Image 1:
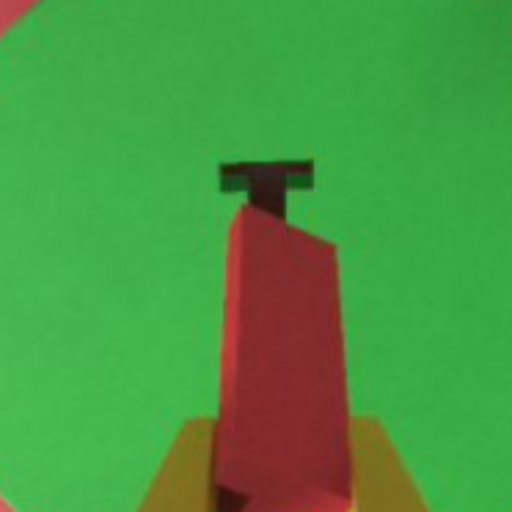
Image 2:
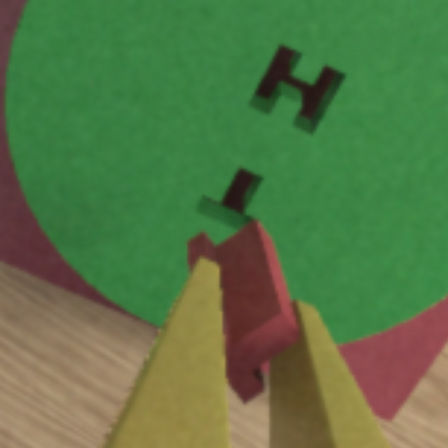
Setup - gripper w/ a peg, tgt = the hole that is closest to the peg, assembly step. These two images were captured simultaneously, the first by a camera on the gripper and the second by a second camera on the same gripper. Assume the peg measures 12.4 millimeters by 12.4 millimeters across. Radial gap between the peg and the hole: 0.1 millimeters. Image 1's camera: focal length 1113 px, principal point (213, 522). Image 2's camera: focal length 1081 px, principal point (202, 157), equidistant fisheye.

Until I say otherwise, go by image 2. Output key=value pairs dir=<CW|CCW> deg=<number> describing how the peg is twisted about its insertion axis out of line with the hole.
dir=CW deg=29.2

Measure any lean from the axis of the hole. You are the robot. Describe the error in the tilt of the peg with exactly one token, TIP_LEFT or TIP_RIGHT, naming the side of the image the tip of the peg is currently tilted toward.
TIP_LEFT

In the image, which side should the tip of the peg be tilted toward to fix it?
Right

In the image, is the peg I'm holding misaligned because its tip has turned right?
No

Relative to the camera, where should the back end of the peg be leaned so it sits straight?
Away from the camera

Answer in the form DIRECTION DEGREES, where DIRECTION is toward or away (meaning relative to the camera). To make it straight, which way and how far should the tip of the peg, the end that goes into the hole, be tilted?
toward 10.4

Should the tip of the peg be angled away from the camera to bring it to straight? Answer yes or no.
no
